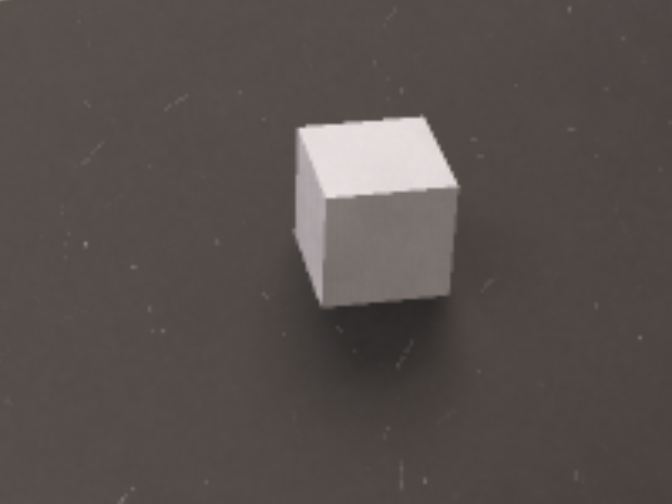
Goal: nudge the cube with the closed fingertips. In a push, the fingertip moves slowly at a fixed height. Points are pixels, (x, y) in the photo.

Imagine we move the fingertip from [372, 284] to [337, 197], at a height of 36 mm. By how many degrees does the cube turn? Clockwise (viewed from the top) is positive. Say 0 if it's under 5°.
14

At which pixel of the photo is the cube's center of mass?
[373, 210]
